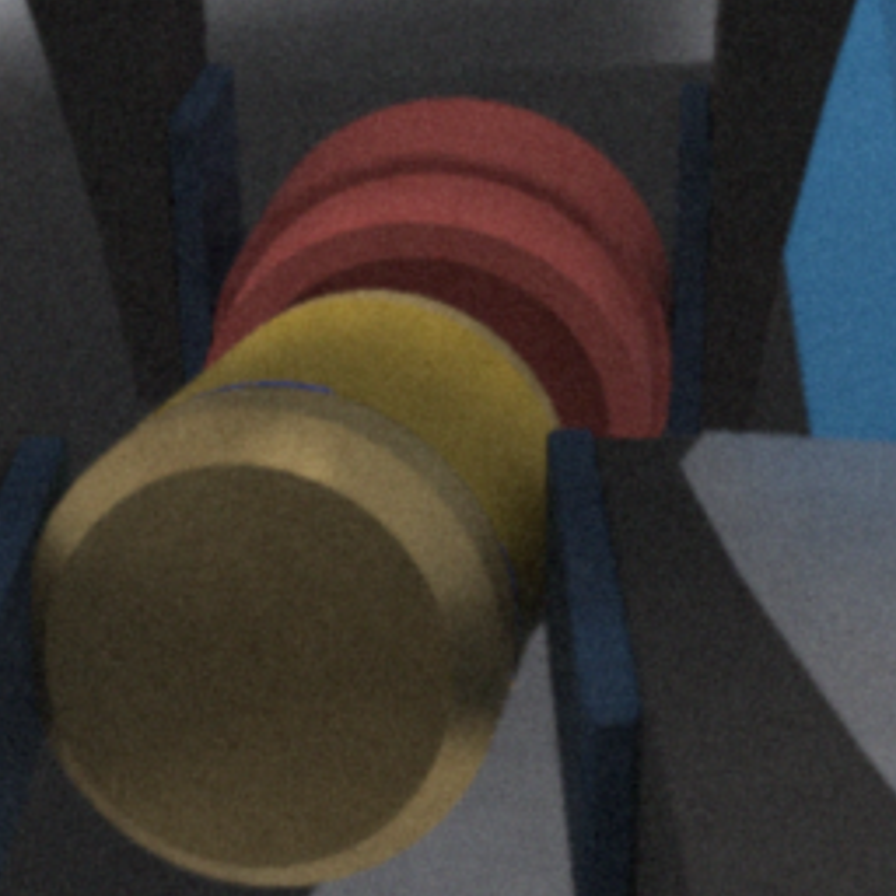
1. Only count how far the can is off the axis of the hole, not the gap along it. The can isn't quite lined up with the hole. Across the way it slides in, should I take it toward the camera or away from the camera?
away
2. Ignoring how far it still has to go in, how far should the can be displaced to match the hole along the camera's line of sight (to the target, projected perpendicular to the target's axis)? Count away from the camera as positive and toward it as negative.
+6.1 mm
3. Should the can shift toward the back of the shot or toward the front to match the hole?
Toward the back
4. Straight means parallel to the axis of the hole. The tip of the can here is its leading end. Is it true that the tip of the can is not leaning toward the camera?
Yes
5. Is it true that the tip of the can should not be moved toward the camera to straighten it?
No
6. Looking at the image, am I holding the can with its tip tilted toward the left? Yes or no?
No
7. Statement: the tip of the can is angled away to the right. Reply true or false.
true
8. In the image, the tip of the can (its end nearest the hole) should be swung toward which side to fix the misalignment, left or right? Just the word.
left
